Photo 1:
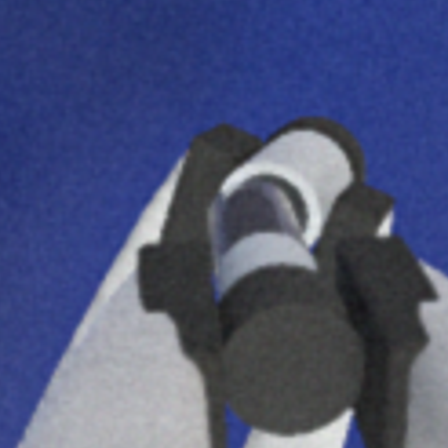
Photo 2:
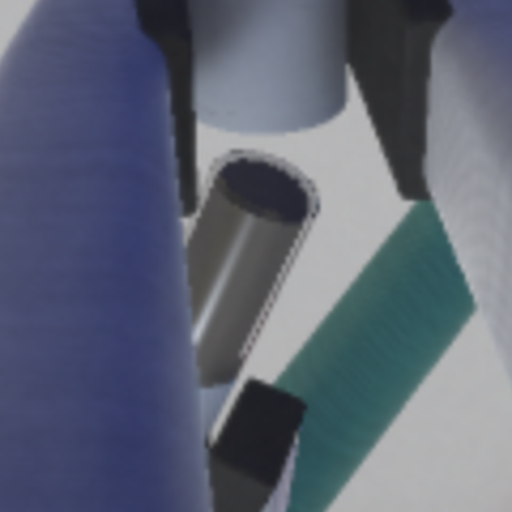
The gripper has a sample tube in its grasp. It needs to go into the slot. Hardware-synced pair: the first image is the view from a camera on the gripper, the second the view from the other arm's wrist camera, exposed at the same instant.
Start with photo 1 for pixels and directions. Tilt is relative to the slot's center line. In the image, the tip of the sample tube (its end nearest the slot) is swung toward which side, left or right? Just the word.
left
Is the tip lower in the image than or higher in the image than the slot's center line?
Higher
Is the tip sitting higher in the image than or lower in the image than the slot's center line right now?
Higher
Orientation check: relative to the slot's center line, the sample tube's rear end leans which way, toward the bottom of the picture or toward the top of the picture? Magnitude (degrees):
Down, 0.6°
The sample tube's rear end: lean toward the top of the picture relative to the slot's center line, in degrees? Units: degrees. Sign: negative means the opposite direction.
-0.6
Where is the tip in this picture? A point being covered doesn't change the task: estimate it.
(250,219)
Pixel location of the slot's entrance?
(268,214)
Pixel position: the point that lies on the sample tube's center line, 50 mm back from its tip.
(283,337)
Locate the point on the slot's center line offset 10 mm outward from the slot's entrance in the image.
(252,229)
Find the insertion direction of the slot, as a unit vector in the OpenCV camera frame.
[0.30, -0.31, 0.90]
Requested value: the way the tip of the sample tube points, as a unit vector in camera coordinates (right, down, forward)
[-0.08, -0.34, 0.94]
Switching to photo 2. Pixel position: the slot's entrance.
(265,99)
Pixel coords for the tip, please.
(268,180)
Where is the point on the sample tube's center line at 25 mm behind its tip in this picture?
(202,325)
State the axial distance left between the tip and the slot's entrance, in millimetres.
12.4 mm
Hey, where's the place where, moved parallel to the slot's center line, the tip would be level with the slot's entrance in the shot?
(267,90)
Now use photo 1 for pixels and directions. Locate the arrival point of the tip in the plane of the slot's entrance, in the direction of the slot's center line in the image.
(270,200)
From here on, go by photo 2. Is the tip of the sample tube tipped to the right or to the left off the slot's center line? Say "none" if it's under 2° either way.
Right
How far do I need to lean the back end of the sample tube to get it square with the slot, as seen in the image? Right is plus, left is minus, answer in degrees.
21.3°
